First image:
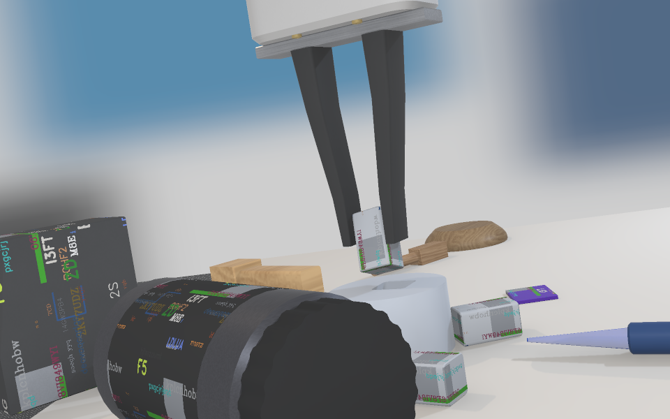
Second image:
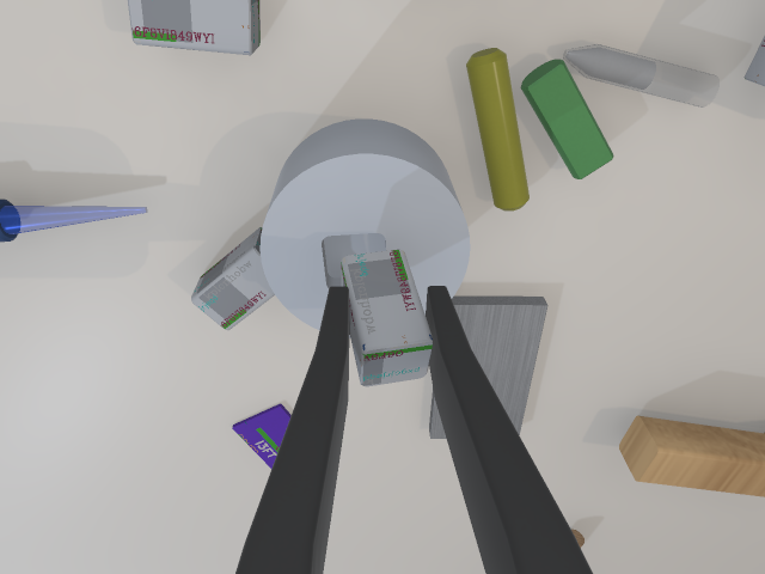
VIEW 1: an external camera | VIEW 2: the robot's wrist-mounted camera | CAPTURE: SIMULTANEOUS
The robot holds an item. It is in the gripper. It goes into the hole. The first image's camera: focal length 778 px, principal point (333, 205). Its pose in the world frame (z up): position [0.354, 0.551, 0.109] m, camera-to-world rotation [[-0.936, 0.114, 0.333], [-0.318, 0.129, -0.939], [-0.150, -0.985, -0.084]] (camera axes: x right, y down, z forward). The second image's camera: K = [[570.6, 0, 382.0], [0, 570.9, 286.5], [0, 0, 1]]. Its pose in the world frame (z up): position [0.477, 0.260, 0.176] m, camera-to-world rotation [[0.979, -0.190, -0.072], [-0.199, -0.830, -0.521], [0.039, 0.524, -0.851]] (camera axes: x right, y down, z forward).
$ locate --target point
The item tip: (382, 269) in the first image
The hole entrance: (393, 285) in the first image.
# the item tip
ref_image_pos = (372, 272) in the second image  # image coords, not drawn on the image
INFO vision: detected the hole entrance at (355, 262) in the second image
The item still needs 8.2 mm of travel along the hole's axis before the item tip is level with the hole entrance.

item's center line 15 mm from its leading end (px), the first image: (377, 240)
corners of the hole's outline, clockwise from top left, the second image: (320, 236), (385, 232), (388, 287), (327, 291)
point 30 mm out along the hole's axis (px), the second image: (355, 323)
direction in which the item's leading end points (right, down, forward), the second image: [-0.21, -0.76, 0.62]
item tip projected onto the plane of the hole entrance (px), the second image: (371, 258)
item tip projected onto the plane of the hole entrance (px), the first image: (384, 285)
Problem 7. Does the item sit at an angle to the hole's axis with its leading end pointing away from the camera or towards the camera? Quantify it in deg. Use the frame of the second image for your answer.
19.0 degrees towards
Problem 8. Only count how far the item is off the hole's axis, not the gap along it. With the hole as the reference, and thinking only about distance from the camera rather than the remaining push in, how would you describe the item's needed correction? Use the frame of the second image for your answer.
Further from the camera
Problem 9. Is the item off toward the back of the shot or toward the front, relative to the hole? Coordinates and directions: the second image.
Toward the front
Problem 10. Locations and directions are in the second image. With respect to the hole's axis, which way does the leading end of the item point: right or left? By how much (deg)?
10.0 degrees left
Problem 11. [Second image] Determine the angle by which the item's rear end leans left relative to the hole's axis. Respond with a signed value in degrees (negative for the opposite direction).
-10.0
